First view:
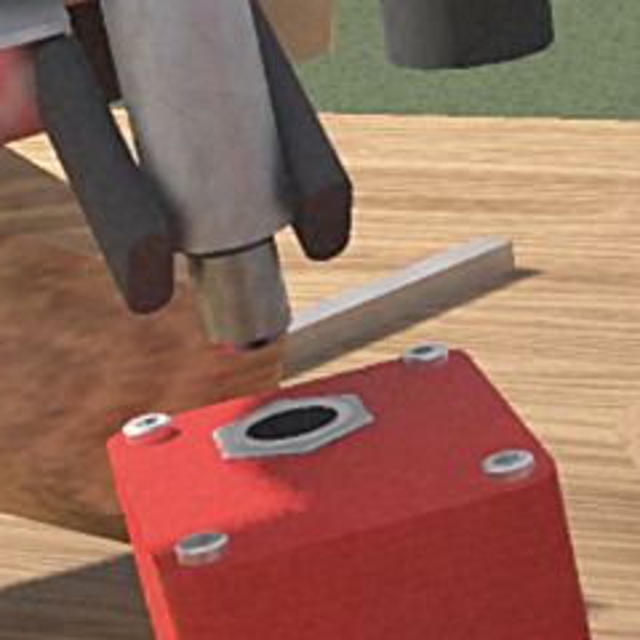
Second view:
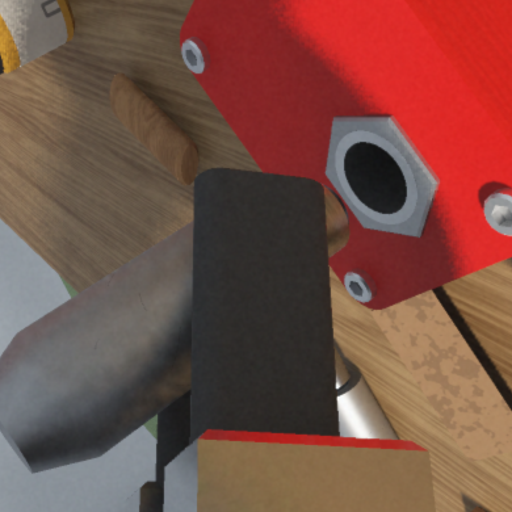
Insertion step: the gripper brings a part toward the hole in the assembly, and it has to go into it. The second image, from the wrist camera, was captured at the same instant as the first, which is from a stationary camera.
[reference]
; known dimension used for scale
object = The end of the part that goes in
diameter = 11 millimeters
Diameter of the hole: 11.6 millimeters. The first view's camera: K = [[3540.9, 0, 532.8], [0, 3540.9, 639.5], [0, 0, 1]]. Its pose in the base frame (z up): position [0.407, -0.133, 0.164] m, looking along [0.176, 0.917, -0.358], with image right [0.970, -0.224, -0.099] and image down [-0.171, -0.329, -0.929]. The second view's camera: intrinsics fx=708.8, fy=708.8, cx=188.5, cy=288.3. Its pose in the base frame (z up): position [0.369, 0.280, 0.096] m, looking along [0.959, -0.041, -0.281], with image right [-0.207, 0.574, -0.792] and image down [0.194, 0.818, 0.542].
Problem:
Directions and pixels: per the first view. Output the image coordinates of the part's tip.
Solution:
(251, 341)
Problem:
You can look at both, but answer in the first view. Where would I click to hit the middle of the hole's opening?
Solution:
(291, 423)
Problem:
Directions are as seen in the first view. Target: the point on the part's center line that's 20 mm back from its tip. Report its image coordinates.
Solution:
(215, 182)
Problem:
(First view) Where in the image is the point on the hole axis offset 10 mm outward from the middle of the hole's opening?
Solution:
(273, 346)
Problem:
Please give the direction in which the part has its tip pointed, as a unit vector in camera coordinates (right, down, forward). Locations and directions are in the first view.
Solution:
[0.18, 0.91, 0.37]
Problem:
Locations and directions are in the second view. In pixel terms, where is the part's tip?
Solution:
(327, 208)
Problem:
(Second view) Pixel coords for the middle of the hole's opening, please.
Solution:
(374, 178)
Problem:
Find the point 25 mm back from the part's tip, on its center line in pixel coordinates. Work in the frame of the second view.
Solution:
(184, 307)
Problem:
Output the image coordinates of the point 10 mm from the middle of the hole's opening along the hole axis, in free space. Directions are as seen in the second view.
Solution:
(326, 211)
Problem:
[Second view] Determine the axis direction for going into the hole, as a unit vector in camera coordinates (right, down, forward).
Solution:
[0.77, -0.52, 0.37]
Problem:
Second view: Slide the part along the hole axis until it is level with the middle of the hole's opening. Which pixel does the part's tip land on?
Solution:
(383, 170)
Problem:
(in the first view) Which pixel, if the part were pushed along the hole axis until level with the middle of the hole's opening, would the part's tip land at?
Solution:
(272, 429)
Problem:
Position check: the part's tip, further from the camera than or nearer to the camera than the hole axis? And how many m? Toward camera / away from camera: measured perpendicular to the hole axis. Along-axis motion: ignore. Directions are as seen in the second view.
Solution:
0.0025 m nearer
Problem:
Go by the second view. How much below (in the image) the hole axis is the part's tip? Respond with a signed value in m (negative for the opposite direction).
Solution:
-0.0003
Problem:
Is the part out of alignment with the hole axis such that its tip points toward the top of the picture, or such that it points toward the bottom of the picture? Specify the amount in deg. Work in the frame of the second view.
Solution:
0°
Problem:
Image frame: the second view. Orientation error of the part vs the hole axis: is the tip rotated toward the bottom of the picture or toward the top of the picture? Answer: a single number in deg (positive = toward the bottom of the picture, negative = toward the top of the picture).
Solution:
0
